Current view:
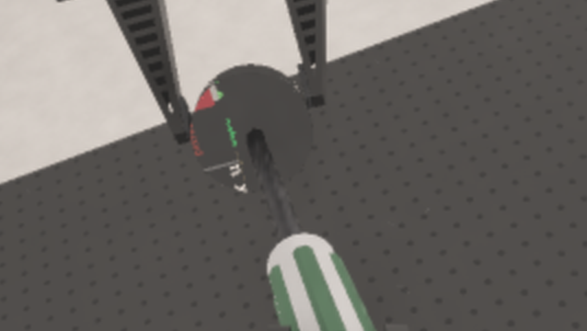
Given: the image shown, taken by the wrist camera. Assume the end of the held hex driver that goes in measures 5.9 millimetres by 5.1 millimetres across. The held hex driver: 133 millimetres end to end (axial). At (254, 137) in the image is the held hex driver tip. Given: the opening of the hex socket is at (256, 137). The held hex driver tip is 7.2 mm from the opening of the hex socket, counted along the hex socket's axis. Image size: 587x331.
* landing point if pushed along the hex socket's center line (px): (254, 132)
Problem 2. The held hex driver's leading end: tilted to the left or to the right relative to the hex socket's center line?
left
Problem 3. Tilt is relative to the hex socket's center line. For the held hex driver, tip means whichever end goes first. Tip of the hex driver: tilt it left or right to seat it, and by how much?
Right by 7°
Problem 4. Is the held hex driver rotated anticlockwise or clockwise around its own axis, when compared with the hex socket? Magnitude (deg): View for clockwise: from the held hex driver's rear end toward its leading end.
Unclear from this view: probably between 28 degrees clockwise and 1 degree anticlockwise. I'd look again from closer, or from another side.
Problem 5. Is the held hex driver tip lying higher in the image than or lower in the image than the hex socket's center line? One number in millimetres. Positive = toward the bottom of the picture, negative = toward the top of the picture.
-2
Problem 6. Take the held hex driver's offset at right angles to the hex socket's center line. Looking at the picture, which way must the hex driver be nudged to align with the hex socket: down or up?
Down
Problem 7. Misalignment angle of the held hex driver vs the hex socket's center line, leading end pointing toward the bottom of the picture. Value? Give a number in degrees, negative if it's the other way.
-4
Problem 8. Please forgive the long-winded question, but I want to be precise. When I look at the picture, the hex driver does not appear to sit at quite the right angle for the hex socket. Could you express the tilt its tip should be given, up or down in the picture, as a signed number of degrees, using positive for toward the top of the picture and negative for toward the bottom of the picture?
-4°
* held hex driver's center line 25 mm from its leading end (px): (264, 165)
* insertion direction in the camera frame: [-0.08, -0.37, 0.92]
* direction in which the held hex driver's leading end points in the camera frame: [-0.20, -0.43, 0.88]
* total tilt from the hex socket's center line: 8 degrees
